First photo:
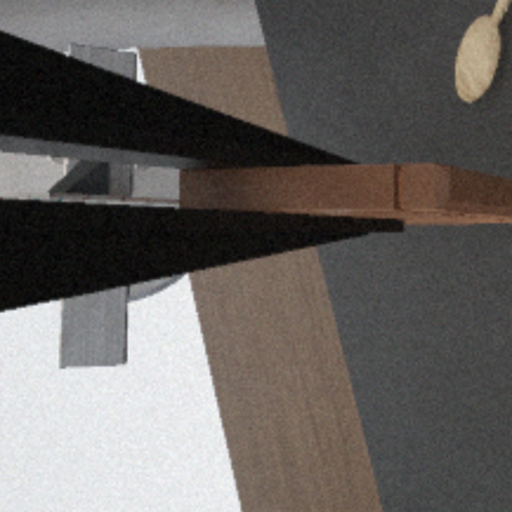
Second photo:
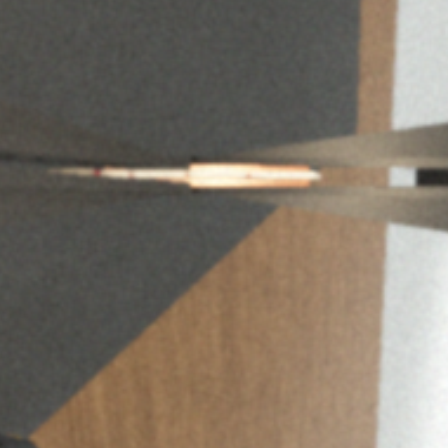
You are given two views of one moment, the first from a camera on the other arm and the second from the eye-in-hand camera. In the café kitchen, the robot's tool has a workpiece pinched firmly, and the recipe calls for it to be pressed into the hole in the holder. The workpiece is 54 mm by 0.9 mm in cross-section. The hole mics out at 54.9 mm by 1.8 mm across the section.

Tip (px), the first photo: (217, 203)
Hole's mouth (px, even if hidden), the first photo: (313, 202)
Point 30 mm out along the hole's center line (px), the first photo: (178, 204)
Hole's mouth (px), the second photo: (212, 175)
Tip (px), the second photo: (221, 175)
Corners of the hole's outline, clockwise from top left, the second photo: (116, 171), (300, 173), (300, 179), (116, 177)
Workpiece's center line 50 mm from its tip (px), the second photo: (187, 174)
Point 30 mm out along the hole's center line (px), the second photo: (226, 175)
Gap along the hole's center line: 21.1 mm
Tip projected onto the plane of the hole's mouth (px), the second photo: (212, 175)
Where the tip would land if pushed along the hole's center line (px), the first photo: (313, 202)

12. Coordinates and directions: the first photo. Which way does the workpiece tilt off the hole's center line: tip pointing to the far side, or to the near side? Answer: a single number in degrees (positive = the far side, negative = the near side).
-15

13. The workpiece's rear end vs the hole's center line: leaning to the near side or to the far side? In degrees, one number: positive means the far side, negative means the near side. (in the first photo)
+15

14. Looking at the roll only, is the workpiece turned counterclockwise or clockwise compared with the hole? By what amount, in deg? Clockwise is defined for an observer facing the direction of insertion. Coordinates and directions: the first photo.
0°

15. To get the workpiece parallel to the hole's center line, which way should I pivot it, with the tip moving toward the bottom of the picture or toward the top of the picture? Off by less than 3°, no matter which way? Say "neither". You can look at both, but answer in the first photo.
neither
